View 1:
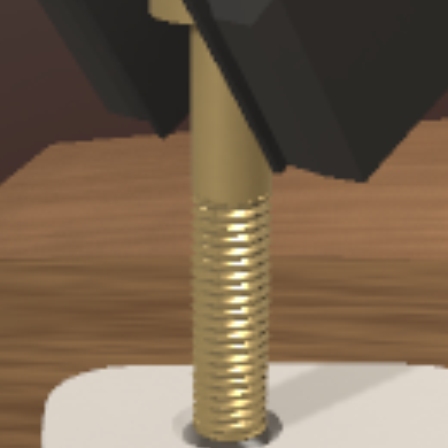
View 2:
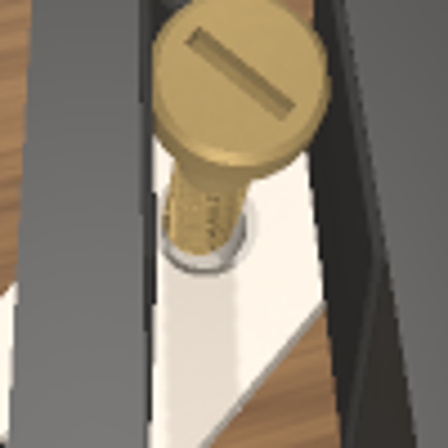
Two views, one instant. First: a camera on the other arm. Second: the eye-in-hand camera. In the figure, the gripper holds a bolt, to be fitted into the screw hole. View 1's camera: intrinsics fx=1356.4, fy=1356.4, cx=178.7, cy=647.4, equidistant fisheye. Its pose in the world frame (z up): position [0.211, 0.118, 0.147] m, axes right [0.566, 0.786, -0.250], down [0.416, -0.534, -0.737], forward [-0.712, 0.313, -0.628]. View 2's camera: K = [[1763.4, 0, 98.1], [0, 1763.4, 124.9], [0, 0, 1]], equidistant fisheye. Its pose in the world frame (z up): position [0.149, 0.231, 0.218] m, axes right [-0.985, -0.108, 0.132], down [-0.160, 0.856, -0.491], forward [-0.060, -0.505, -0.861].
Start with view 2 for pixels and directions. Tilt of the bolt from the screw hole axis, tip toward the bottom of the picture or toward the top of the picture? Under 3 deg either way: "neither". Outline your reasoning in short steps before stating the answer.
Tip at [198, 220]
30 mm back along its center line: [229, 110]
If it were straight, that would be at [224, 110]
The difference has a component of 0.2 px toward the top of the picture
At about 14.59 px/mm, that's 0.2 / 14.59 = 0.0 mm
Its tail end leans asin(0.0 / 30) = 0° that way
So: neither
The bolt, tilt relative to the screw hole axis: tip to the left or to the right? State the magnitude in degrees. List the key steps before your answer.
Tip at [198, 220]
30 mm back along its center line: [229, 110]
If it were straight, that would be at [224, 110]
The difference has a component of 4.9 px to the right
At about 15.23 px/mm, that's 4.9 / 15.23 = 0.3 mm
Its tail end leans asin(0.3 / 30) = 1° that way, so its tip points to the left
So: Left, 1 deg
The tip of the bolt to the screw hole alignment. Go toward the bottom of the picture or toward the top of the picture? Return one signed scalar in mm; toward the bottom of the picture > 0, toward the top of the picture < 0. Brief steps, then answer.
Tip at [198, 220], screw hole at [204, 223]
Gap along the axis ≈ 0.2 mm
Pushed straight in, it lands at [198, 221]
Its miss has a component of 2.3 px toward the top of the picture
Scale that way ≈ 11.87 px/mm
Offset = 2.3 / 11.87 = 0.2 mm
So: +0.2
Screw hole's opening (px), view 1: [226, 425]
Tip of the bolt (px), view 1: [229, 426]
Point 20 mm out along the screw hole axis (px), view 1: [231, 185]
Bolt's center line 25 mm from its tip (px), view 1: [232, 119]
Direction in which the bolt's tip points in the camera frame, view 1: [0.01, 0.80, 0.60]
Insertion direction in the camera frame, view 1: [0.00, 0.80, 0.61]
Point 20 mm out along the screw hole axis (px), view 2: [221, 156]
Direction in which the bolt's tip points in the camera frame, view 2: [-0.01, 0.29, 0.96]
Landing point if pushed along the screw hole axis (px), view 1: [229, 428]
